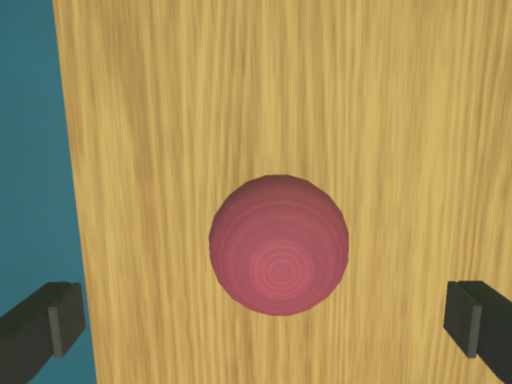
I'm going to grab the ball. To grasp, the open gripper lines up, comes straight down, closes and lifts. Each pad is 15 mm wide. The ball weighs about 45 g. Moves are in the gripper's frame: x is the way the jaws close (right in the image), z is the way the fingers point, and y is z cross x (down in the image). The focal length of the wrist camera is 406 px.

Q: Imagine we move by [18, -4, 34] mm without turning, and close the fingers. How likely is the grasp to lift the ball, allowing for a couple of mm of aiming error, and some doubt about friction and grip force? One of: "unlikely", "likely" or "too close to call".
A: likely
